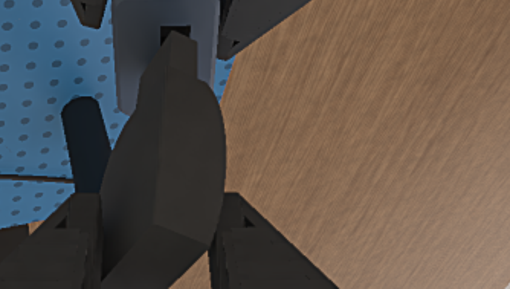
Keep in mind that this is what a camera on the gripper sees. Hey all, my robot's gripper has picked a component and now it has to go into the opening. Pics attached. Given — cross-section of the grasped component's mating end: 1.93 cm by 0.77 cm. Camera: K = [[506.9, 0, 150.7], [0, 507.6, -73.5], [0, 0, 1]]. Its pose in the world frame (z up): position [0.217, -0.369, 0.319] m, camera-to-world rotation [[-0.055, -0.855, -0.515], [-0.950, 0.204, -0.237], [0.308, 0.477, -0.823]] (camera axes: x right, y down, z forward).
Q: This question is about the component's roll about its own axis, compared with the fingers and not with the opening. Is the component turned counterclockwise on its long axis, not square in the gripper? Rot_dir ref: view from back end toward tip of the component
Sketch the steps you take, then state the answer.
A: Across its tip, its midline runs from [156, 52] to [180, 63]
Square in the fingers, that would run from [155, 57] to [181, 59]
So it's rolled about 27° clockwise
So: No

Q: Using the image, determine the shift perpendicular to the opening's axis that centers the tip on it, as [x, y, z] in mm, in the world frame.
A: [0.2, -1.8, 0.6]

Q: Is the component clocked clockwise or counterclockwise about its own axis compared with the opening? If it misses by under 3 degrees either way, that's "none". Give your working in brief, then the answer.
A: Across its tip, its midline runs from [156, 52] to [180, 63]
Matched to the opening, that would run from [155, 57] to [181, 59]
So it's rolled about 27° clockwise
So: Clockwise

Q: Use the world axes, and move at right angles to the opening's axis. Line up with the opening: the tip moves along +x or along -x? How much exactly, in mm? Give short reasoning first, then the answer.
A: Move right ≈ 1.9 mm, along [0.01, -0.95, 0.30]
Move farther from the camera ≈ -0.2 mm, along [-1.00, 0.00, 0.01]
x: 1.9 × 0.01 + -0.2 × -1.0 = 0.2 mm
So: +x, 0.2 mm

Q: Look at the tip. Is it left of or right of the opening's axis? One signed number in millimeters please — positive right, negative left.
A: -1.9

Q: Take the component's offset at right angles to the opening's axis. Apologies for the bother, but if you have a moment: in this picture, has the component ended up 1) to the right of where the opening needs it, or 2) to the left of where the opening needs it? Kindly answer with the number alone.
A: 2

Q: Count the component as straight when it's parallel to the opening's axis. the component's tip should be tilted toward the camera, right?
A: yes

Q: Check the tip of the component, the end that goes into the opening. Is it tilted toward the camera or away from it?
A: Away from it

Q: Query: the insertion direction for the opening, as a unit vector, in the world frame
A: [-0.01, -0.30, -0.95]

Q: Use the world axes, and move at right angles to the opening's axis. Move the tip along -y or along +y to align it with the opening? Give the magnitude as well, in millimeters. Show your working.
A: Move right ≈ 1.9 mm, along [0.01, -0.95, 0.30]
Move farther from the camera ≈ -0.2 mm, along [-1.00, 0.00, 0.01]
y: 1.9 × -0.95 + -0.2 × 0.0 = -1.8 mm
So: -y, 1.8 mm

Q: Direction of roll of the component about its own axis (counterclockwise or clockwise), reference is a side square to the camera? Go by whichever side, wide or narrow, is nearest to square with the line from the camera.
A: Clockwise

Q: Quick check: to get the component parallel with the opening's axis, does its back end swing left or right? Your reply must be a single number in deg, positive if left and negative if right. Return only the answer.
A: -5

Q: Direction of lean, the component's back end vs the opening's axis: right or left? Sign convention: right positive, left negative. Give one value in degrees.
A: -5

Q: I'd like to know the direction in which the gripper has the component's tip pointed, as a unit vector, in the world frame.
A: [-0.07, -0.39, -0.92]
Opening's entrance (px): [175, 52]
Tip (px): [168, 58]
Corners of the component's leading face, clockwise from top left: [172, 29], [196, 41], [164, 84], [141, 74]
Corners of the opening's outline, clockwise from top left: [160, 25], [190, 25], [188, 77], [160, 77]
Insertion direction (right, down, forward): [-0.01, -0.51, 0.86]
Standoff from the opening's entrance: 1.8 mm
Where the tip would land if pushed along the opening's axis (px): [168, 53]
